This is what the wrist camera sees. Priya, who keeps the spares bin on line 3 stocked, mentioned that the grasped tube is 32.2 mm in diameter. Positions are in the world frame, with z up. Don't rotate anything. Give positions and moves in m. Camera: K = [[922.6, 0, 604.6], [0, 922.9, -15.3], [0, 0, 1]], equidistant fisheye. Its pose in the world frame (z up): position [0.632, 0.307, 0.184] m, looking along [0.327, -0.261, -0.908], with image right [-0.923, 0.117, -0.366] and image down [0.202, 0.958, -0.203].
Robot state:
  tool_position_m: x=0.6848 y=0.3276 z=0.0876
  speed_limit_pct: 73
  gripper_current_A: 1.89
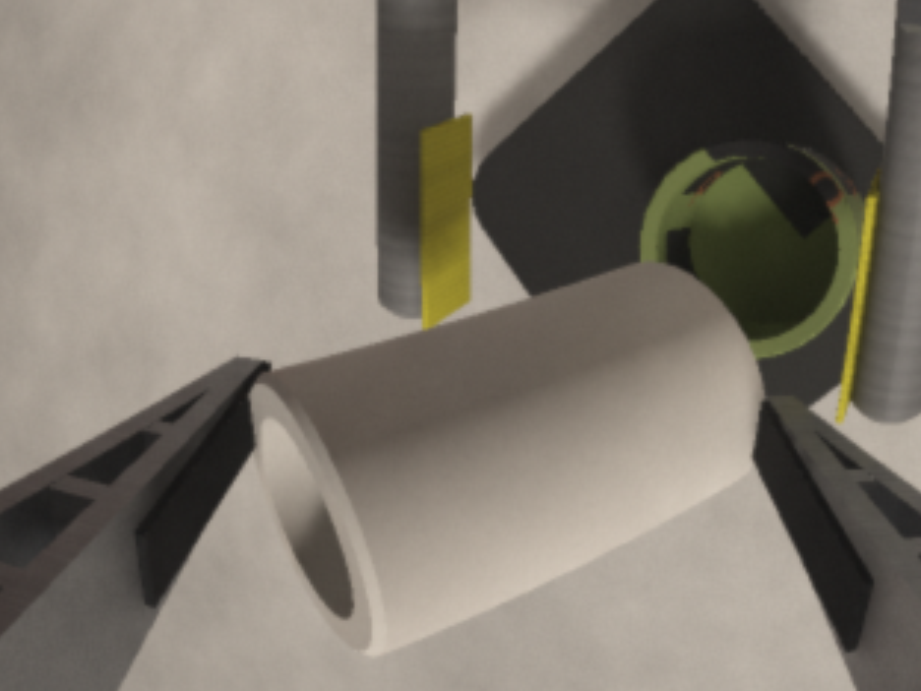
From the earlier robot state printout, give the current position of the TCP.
x=0.6848 y=0.3276 z=0.0876
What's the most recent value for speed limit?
73%
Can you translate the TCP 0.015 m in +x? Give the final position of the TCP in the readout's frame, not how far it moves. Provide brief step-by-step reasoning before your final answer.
Now at x=0.6848 y=0.3276 z=0.0876
Move by x=0.0150 y=0.0000 z=0.0000
x: 0.6848 + 0.0150 = 0.6998
y: 0.3276 + 0.0000 = 0.3276
z: 0.0876 + 0.0000 = 0.0876
Answer: x=0.6998 y=0.3276 z=0.0876
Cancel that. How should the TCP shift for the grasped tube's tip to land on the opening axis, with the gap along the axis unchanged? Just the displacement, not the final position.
x=-0.0009 y=-0.0140 z=0.0000
